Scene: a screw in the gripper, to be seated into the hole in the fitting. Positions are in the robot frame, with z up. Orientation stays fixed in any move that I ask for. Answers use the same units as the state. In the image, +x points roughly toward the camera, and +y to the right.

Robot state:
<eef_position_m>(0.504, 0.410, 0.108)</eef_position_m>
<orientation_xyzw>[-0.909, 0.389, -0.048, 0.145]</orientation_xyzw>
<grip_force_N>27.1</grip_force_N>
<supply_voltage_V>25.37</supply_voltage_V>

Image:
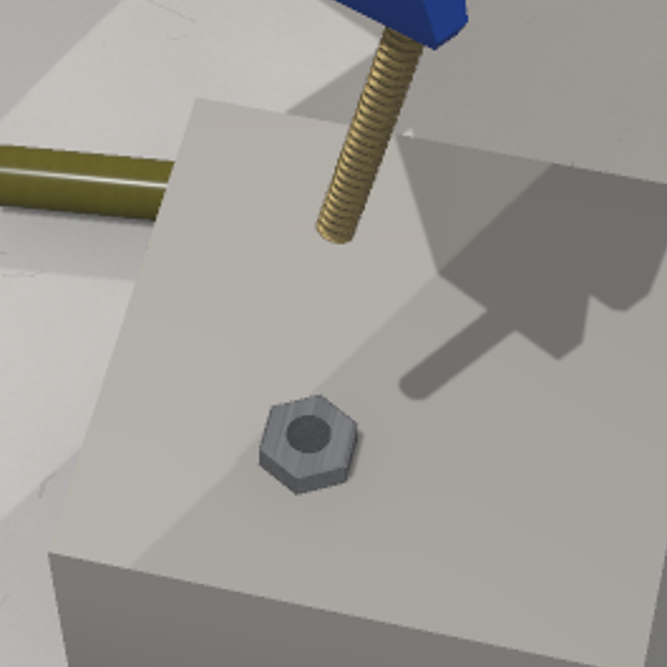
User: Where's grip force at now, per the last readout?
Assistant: 27.1 N
